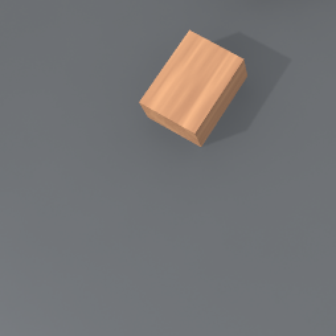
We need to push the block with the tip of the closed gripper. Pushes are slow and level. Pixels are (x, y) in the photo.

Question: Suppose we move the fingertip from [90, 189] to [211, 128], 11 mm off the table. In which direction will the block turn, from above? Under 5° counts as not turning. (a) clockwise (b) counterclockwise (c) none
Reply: b
